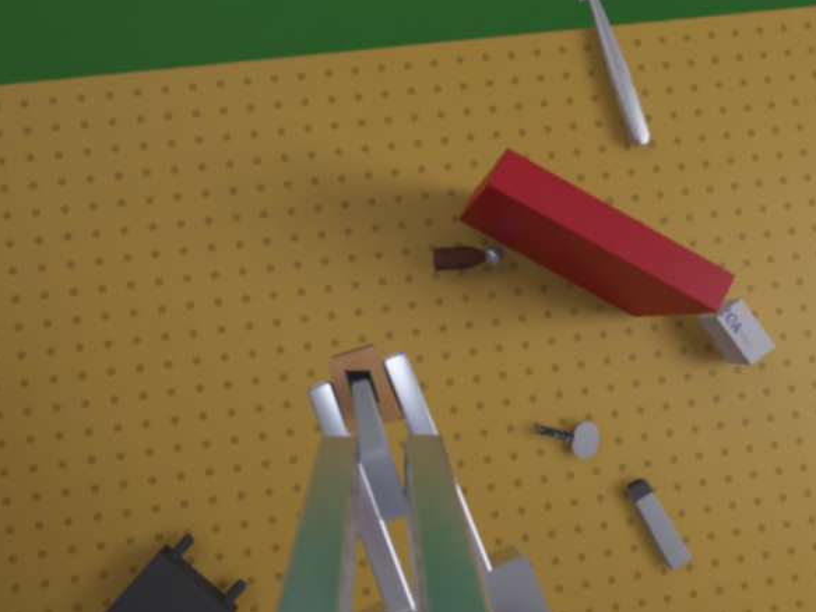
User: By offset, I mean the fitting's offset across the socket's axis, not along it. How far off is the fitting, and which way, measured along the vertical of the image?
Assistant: 1.4 mm toward the bottom
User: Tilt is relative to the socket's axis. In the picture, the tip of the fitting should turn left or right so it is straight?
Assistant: right
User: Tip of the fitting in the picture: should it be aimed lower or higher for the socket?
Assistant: lower
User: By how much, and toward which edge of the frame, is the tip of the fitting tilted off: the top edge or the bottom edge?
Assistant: 11° toward the top edge
